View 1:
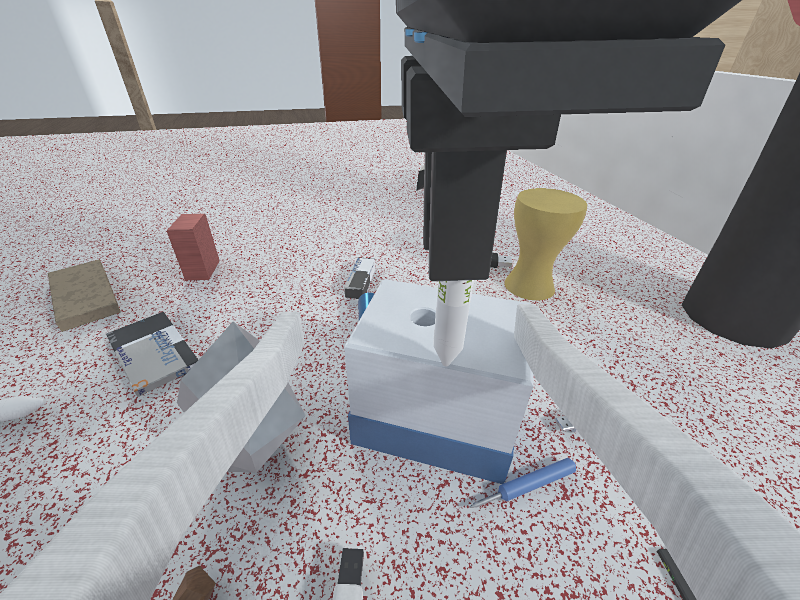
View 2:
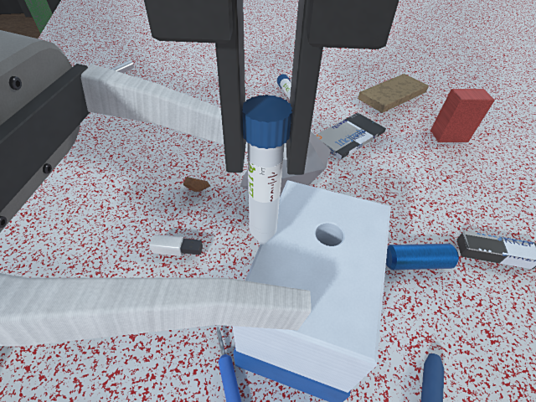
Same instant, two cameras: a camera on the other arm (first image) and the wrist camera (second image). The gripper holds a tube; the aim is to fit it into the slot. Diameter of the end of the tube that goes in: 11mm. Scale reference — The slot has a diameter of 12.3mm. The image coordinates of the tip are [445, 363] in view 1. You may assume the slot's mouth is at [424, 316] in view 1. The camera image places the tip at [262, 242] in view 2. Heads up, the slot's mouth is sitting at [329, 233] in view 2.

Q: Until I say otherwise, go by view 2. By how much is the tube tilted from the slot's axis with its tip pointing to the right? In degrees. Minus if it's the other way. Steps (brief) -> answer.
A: Tip at [262, 242]
50 mm back along its center line: [265, 147]
If it were straight, that would be at [265, 147]
The difference has a component of 0.0 px to the right
At about 3.27 px/mm, that's 0.0 / 3.27 = 0.0 mm
Its rear end leans asin(0.0 / 50) = 0° that way
Final answer: 0

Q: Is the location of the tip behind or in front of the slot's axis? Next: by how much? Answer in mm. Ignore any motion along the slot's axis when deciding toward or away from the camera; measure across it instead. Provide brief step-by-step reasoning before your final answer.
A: View 2: tip at [262, 242], slot at [329, 233]
View 1: tip at [445, 363], slot at [424, 316]
Let g be the gap along the axis, d the offset away from view 2's camera, and s the offset to the right in view 2
s ≈ -27.5 mm
In view 2 it looks -11.8 mm out along the axis: 0.62 g + 0.78 d + 0.13 s = -11.8
In view 1 it looks 9.4 mm across the axis (right is positive): -1.0 d + 0.05 s = 9.4
Solving: g = 0.3 mm, d = -10.8 mm
Final answer: In front, 10.8 mm

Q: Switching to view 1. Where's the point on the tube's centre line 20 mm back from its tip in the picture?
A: [450, 323]

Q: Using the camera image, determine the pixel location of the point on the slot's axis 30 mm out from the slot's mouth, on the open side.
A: [428, 256]

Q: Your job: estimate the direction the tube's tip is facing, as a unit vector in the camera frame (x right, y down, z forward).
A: [-0.02, 0.81, 0.59]

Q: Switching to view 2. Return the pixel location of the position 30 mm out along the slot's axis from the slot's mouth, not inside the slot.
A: [344, 184]

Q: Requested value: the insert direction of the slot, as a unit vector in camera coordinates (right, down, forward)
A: [-0.03, 0.67, 0.74]

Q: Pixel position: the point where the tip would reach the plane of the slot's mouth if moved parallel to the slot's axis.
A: [262, 242]

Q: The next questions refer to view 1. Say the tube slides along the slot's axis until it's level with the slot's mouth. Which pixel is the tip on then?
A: [445, 364]
